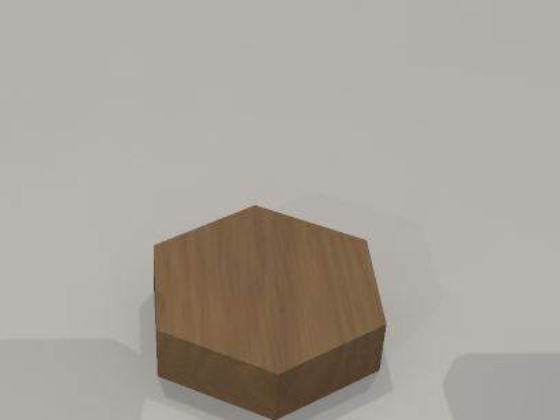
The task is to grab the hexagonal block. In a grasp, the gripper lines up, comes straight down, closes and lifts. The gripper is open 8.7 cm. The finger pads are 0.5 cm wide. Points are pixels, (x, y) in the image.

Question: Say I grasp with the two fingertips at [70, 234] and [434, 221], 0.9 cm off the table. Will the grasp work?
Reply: No
